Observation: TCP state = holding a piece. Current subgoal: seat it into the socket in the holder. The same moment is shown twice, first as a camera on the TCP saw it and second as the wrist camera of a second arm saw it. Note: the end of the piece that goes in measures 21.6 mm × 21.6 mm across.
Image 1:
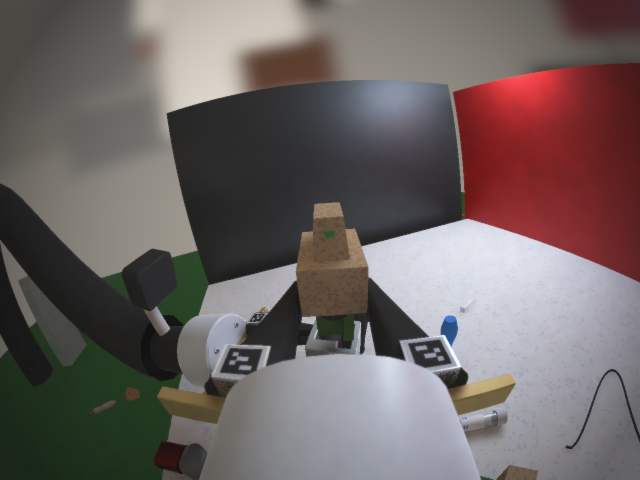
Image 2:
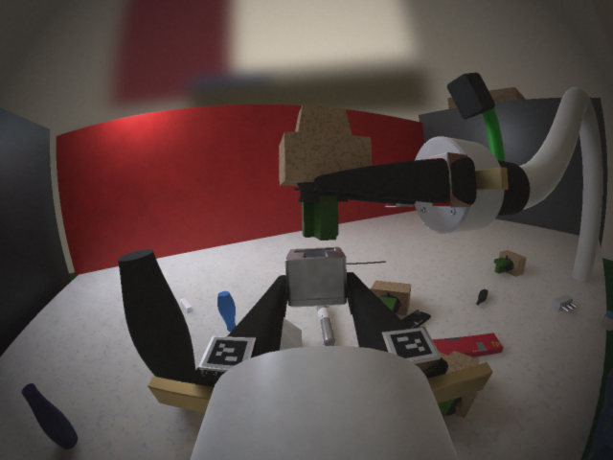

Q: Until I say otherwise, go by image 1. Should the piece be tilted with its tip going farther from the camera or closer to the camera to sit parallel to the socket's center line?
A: closer

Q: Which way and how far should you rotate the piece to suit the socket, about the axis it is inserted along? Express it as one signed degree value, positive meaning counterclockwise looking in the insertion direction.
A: -13°

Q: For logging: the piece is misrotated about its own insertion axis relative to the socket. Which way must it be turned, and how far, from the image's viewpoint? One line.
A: clockwise 13 degrees

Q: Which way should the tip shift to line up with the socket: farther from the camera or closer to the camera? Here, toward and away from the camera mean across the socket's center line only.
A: farther

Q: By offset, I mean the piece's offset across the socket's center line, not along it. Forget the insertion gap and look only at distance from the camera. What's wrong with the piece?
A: Too close to the camera.

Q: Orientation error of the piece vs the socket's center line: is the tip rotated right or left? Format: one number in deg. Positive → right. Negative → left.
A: 1

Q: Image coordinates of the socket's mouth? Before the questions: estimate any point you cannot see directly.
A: [334, 334]

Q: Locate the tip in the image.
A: [335, 330]

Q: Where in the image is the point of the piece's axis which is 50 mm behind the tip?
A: [330, 259]

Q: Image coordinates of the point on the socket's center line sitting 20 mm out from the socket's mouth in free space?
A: [333, 310]

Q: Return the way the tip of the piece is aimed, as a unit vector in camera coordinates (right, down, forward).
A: [0.08, 0.90, 0.42]

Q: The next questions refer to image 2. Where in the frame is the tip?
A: [323, 237]

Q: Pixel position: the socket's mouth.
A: [315, 252]

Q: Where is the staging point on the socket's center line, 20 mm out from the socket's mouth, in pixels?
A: [313, 218]

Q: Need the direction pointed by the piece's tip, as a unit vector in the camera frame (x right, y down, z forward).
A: [0.01, 0.99, 0.14]

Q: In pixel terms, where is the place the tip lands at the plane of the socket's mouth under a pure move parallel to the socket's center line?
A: [324, 251]

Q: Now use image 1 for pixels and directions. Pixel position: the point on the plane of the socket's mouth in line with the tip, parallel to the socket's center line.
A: [335, 339]
